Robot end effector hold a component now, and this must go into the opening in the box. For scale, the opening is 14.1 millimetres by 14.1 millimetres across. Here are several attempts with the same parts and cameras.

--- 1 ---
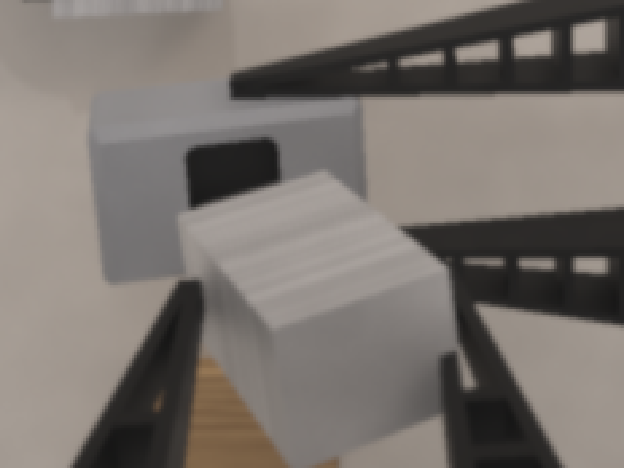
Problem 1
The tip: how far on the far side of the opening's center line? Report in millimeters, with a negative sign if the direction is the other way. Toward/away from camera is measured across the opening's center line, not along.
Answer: -7.9
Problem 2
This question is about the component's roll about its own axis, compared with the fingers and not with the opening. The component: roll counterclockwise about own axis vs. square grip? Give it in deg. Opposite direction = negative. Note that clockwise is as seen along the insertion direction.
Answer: 5
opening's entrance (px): (234, 184)
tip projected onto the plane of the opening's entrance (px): (232, 137)
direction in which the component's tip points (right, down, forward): [-0.44, -0.12, 0.89]

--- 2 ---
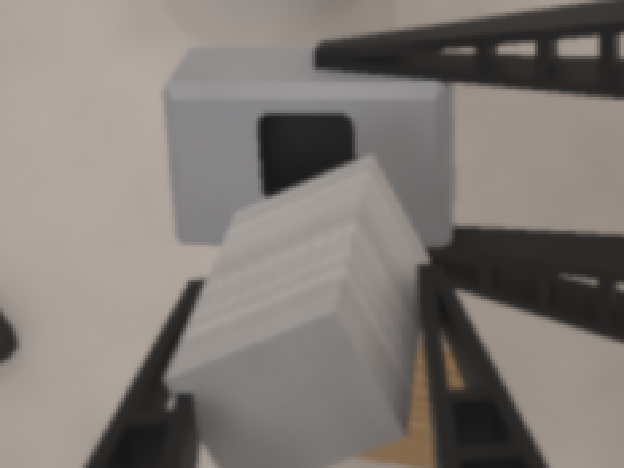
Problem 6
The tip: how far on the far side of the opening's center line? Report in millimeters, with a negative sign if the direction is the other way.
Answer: -3.9
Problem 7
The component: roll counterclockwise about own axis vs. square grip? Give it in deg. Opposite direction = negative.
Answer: 24
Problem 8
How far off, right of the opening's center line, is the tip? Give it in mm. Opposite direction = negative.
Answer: 6.5
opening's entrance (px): (307, 158)
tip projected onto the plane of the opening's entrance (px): (355, 148)
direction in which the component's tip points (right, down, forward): [0.07, -0.26, 0.96]

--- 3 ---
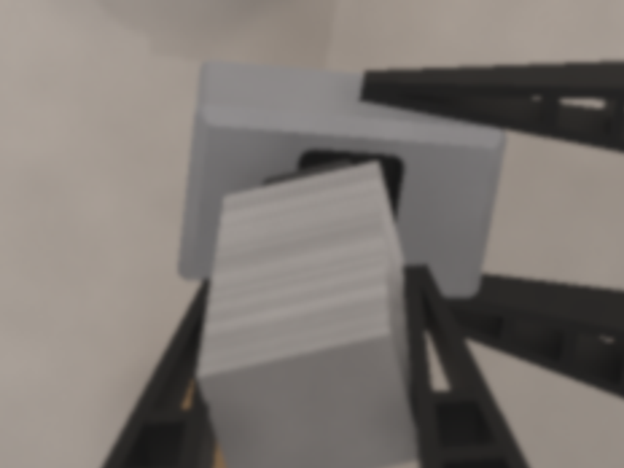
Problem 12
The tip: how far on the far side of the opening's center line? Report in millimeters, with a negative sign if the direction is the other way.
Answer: -1.1
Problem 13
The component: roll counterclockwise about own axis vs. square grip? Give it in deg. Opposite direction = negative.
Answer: 10
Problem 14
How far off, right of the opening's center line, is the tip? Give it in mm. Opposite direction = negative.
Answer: -4.1
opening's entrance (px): (346, 199)
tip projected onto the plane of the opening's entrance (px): (316, 195)
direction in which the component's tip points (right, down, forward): [-0.07, -0.31, 0.95]

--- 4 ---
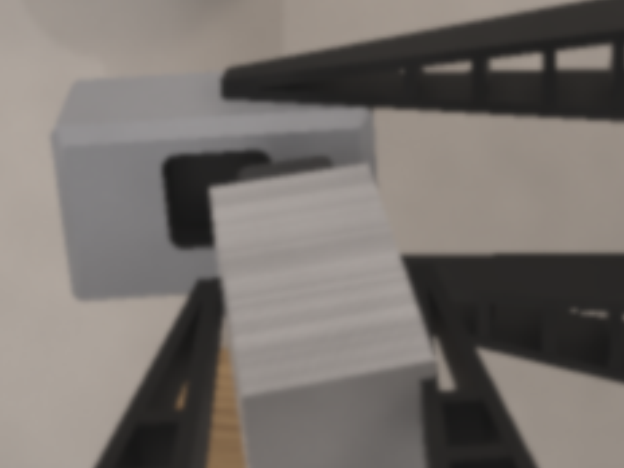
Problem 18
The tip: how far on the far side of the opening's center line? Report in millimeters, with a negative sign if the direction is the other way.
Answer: -2.3
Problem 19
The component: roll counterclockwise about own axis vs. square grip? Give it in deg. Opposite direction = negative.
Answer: -1
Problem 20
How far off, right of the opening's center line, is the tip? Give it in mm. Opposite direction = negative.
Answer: 8.8
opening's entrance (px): (219, 200)
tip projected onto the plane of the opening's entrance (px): (286, 190)
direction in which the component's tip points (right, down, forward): [-0.24, -0.40, 0.88]

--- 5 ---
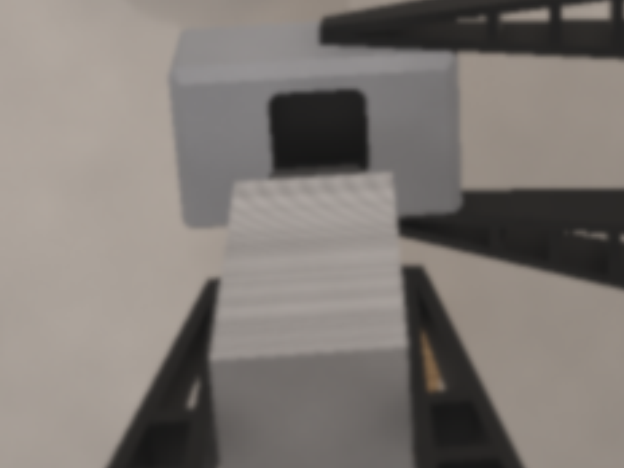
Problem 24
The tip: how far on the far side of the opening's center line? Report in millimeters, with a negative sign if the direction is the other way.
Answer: 0.0
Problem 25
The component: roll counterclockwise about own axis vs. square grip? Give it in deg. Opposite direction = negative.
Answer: 0
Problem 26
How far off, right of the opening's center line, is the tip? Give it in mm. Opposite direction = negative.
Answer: 0.0
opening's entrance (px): (319, 135)
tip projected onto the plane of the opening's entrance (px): (319, 135)
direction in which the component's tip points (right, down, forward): [-0.07, -0.31, 0.95]

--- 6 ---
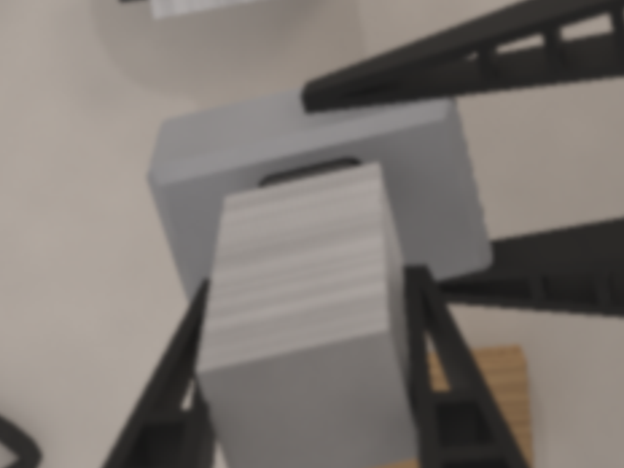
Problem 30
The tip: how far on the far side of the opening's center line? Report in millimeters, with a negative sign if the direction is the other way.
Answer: -1.5
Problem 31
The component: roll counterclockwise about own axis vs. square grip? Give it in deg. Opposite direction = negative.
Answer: 10
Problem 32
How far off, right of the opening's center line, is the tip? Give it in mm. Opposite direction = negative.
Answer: -0.5
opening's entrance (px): (320, 212)
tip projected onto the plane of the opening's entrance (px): (317, 203)
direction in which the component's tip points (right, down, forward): [-0.06, -0.29, 0.95]

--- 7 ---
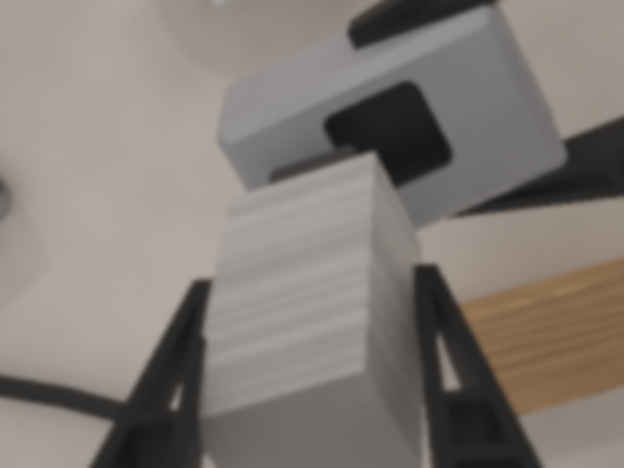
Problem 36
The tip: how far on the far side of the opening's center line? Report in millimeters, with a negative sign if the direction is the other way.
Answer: 3.0
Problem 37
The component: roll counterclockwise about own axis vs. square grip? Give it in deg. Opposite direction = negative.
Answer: 21
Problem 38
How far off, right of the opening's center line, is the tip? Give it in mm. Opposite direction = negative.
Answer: -8.3
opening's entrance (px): (388, 140)
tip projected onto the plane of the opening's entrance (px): (329, 162)
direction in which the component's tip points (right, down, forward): [-0.01, -0.46, 0.89]

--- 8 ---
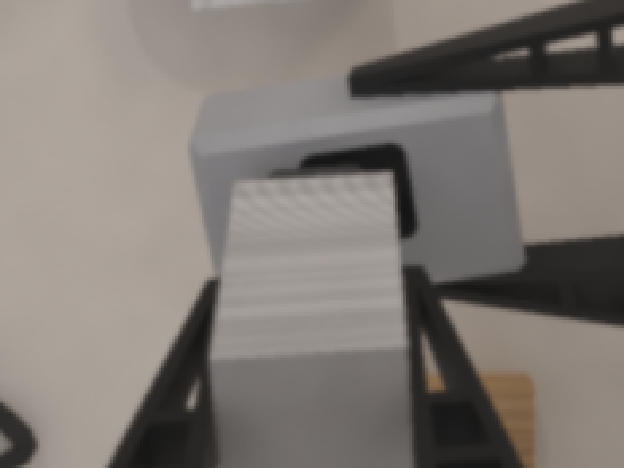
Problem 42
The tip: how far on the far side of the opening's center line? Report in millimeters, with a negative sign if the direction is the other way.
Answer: 1.0
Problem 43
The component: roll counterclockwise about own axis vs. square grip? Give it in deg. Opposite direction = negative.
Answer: 0
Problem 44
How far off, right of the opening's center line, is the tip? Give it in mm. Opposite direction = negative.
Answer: -5.5
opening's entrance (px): (358, 197)
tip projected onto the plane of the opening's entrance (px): (318, 202)
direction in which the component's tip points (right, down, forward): [-0.07, -0.31, 0.95]
